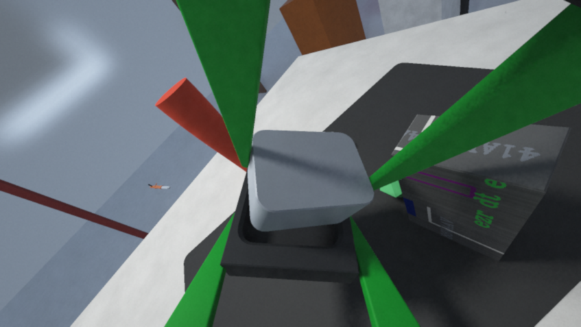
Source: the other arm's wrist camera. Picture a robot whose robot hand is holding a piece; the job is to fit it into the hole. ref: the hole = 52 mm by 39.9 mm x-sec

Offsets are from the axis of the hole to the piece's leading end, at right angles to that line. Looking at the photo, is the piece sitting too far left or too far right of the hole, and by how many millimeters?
Too far right, 2.8 mm

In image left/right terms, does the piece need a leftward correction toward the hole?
Yes

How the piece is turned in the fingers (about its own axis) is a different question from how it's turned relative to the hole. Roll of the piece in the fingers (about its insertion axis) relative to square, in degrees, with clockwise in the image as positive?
-17°

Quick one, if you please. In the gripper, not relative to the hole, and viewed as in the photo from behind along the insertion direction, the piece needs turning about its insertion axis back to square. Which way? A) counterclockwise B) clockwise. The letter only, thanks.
B

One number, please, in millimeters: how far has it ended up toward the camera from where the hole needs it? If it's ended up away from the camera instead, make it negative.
-3.1 mm

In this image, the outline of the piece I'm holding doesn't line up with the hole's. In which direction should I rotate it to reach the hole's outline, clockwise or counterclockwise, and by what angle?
Clockwise, 14°.

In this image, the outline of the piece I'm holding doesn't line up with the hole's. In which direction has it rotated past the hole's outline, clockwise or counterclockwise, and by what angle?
Counterclockwise, 14°.

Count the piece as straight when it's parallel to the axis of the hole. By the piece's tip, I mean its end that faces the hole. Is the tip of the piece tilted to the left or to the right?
The tip is tilted to the left.

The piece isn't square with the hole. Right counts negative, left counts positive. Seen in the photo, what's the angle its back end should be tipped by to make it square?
14°

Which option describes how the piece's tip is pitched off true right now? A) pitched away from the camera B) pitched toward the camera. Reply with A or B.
A
